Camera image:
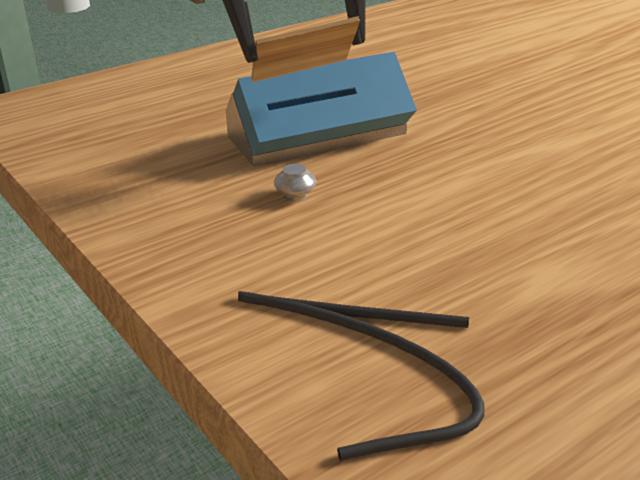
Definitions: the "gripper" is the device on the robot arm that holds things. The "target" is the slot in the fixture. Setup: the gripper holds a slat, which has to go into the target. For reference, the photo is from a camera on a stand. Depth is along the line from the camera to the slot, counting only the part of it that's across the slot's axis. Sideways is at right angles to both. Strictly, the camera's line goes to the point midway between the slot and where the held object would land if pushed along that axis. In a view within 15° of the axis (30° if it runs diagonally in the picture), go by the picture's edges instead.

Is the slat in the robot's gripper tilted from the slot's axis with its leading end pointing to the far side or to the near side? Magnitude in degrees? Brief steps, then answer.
If it were straight, the slat would be seen about 33° from end-on
It's seen about 28° from end-on
Its back end leans 33 - 28 = 5° to the near side, so its leading end points to the far side
So: 5° to the far side
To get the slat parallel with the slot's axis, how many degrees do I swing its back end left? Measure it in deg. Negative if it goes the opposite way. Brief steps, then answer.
Leading end at (299, 69)
30 mm back along its center line: (305, 43)
If it were straight, that would be at (312, 42)
The difference has a component of 5.6 px left
At about 1.8 px/mm, that's 5.6 / 1.8 = 3.1 mm
Its back end leans asin(3.1 / 30) = 6° that way, so its leading end points right
So: -6
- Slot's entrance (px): (312, 98)
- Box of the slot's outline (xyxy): [266, 87, 356, 110]
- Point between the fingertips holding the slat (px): (307, 52)
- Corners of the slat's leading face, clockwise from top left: (250, 78), (344, 55), (346, 60), (252, 82)
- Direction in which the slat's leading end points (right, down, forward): [-0.14, 0.27, 0.95]
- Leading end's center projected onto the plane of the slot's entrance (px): (289, 88)
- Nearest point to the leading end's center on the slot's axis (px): (323, 79)
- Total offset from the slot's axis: 15.6 mm
